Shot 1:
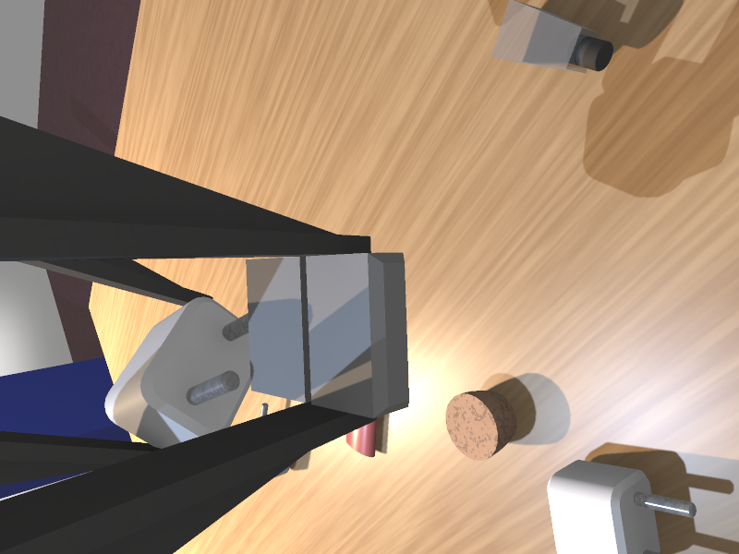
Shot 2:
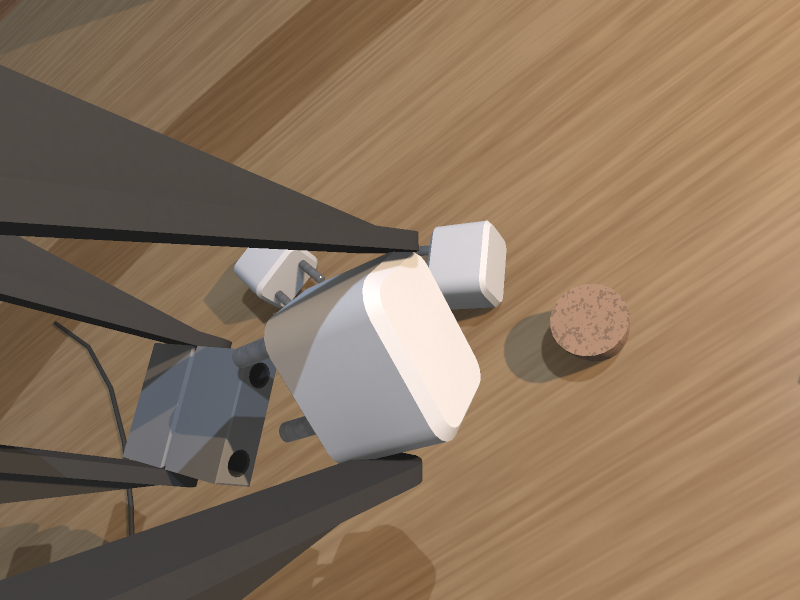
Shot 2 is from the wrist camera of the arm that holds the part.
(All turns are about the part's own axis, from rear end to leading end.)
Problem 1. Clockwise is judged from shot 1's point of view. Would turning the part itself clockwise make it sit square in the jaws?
No
